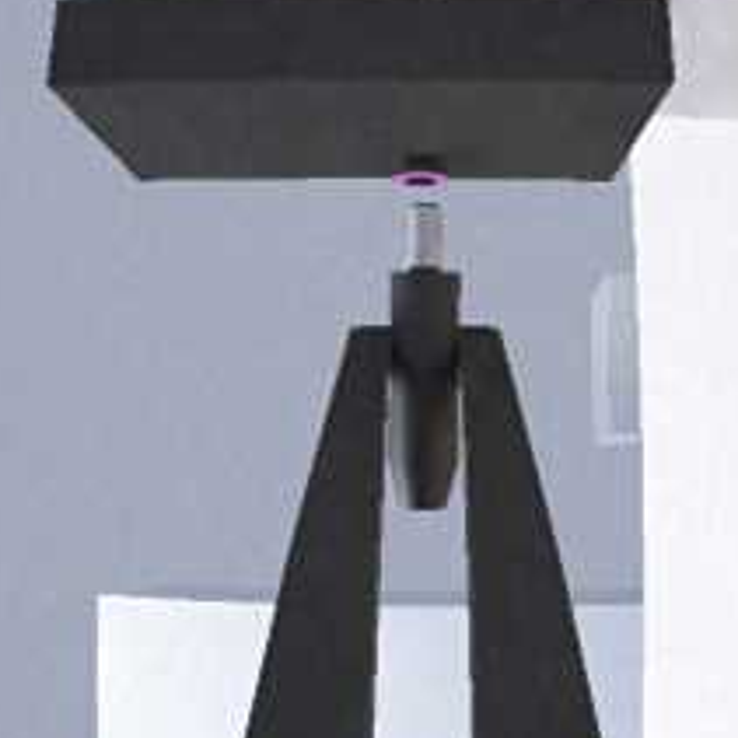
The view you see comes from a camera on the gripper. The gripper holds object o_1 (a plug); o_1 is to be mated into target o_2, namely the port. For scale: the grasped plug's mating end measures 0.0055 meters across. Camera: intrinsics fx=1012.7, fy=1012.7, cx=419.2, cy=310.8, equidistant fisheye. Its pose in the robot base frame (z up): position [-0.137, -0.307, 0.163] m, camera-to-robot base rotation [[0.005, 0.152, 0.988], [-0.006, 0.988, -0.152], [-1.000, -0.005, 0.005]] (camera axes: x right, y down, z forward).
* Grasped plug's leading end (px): (426, 203)
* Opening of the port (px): (420, 181)
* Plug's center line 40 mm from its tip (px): (424, 454)
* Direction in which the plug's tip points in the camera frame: [0.01, -1.00, 0.02]
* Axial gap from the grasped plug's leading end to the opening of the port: 7 mm
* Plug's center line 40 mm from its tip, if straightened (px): (424, 456)
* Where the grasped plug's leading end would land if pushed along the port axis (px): (426, 160)

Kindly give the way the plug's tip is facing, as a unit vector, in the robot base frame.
[-0.13, -0.99, 0.00]

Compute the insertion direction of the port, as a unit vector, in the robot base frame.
[0.00, -1.00, 0.00]

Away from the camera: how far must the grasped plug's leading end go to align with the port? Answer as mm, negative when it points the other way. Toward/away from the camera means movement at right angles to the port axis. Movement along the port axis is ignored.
12

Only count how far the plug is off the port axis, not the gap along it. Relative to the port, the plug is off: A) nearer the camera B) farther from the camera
A

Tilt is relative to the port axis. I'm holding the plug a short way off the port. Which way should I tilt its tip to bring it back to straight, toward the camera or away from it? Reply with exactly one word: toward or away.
away

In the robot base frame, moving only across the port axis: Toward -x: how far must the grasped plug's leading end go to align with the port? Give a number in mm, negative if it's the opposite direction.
-12
